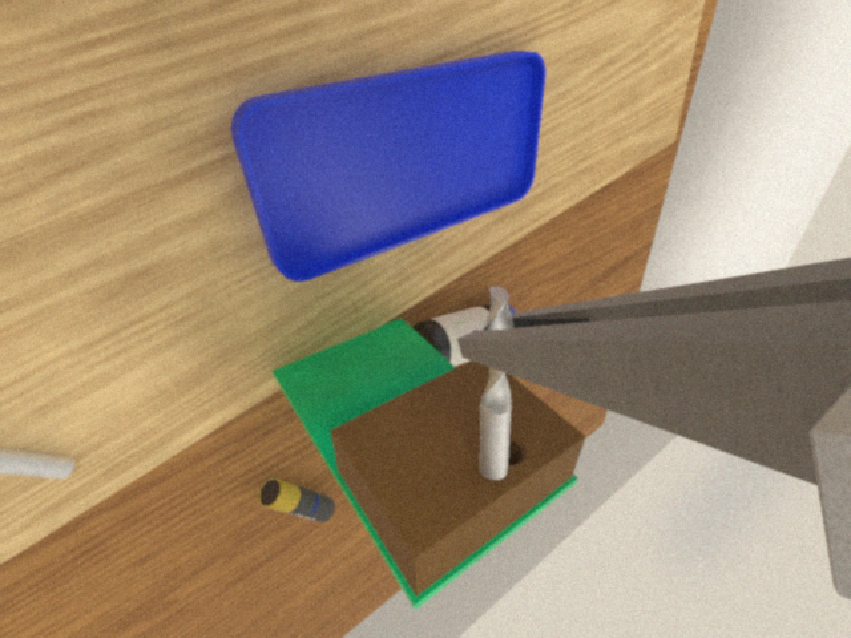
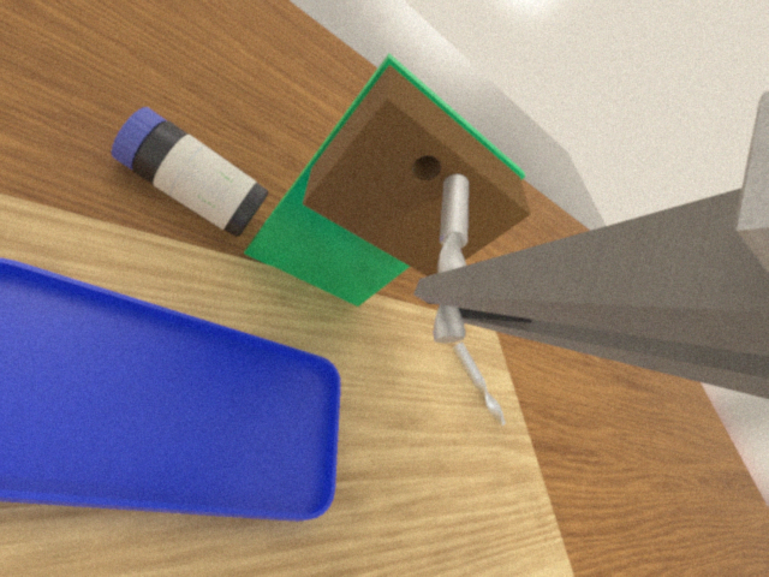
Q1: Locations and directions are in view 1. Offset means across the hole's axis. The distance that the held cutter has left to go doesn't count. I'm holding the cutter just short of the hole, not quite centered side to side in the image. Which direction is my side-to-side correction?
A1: Rightward.

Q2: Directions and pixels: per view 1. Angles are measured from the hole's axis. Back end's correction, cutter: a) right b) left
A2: a

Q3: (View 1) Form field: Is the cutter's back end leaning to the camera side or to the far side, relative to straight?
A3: The back end leans 6° to the far side.

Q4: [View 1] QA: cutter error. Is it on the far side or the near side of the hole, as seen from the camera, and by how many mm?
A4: Near side, 14 mm
